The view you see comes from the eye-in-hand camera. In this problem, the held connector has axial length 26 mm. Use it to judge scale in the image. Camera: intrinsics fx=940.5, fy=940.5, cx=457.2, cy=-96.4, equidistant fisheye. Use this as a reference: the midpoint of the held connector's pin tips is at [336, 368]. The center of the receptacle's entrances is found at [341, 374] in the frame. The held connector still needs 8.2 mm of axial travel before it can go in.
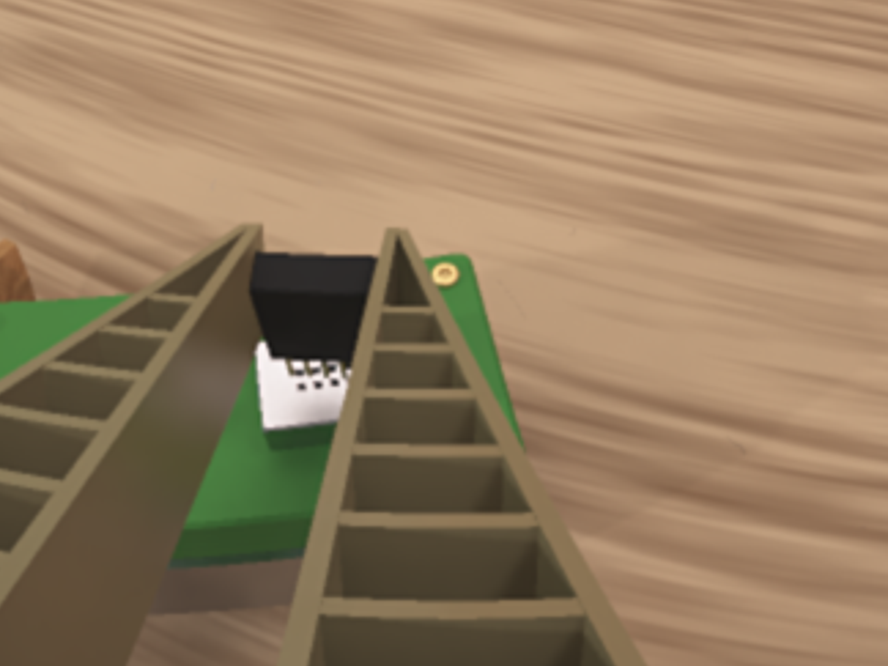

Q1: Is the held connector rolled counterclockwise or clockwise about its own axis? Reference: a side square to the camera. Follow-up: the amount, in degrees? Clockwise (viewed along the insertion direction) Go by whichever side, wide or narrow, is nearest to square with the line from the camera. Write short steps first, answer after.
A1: Across its lower end, its midline runs from [290, 366] to [383, 370]
Square to the camera, that would run from [290, 377] to [382, 359]
So it's rolled about 15° clockwise
=> clockwise, 15 degrees
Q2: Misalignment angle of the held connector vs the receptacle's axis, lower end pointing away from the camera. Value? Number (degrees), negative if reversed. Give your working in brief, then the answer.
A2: If it were straight, the held connector would be seen about 28° from end-on
It's seen about 28° from end-on
Its top leans 28 - 28 = 0°
=> 0
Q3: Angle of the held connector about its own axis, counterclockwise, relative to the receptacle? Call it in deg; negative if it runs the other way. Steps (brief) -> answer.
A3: Across its lower end, its midline runs from [290, 366] to [383, 370]
Matched to the receptacle, that would run from [290, 374] to [382, 362]
So it's rolled about 12° clockwise
=> -12
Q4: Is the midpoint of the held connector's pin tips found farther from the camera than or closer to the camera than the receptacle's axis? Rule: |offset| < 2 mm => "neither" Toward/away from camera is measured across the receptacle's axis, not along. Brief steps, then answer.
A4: Lower end at [336, 368], receptacle at [341, 374]
Gap along the axis ≈ 8.2 mm
Pushed straight in, it lands at [341, 392]
Its miss has a component of 18.4 px closer to the camera
Scale that way ≈ 5.66 px/mm
Offset = 18.4 / 5.66 = 3.3 mm
=> closer
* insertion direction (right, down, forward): [0.00, 0.83, 0.56]
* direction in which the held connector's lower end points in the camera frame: [0.00, 0.83, 0.56]
